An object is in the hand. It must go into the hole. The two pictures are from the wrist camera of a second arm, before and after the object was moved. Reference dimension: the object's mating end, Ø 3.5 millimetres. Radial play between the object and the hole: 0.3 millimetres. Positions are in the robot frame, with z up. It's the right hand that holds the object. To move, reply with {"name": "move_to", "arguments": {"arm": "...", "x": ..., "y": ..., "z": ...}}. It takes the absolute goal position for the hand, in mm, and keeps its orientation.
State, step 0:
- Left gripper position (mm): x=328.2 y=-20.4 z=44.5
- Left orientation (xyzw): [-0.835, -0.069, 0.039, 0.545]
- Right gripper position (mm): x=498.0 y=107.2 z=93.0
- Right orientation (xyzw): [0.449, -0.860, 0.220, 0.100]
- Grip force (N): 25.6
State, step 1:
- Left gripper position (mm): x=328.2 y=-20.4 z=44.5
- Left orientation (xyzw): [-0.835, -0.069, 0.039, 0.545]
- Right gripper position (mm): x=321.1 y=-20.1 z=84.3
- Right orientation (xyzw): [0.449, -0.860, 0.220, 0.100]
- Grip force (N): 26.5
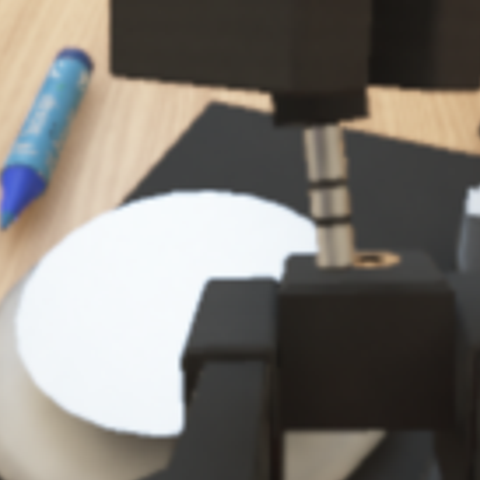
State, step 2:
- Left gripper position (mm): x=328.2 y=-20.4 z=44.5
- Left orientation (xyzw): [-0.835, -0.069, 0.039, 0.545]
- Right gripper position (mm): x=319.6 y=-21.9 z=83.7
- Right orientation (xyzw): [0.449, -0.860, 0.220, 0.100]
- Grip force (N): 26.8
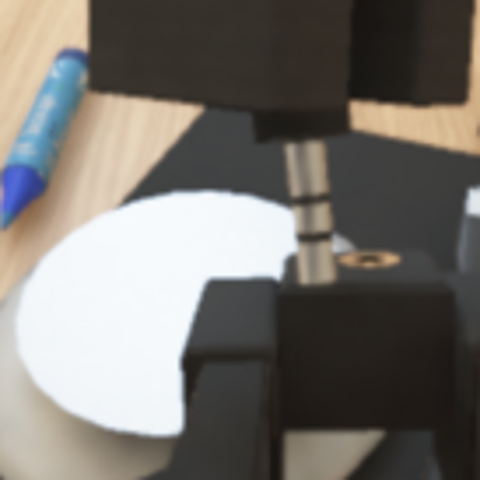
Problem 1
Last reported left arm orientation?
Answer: [-0.835, -0.069, 0.039, 0.545]
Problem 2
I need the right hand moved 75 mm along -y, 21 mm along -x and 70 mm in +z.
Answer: {"name": "move_to", "arguments": {"arm": "right", "x": 298.6, "y": -96.9, "z": 153.7}}
